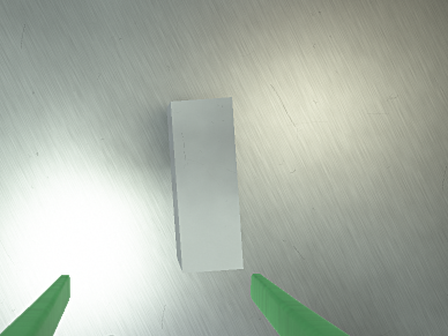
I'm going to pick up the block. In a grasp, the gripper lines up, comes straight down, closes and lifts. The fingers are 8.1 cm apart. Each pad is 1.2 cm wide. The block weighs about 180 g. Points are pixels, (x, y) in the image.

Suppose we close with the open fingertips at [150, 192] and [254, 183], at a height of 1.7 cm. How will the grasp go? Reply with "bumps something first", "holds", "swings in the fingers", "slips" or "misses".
holds
